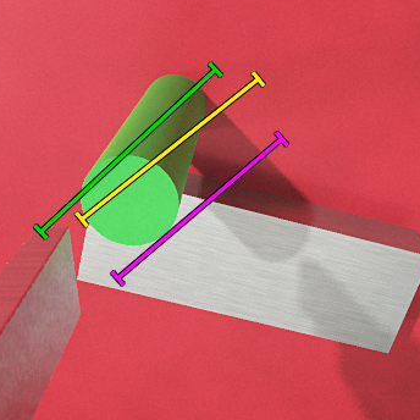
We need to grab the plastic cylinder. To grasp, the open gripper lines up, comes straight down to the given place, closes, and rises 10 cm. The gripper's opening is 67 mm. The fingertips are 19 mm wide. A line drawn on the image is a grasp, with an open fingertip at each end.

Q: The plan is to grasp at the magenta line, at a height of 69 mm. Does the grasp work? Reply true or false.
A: false
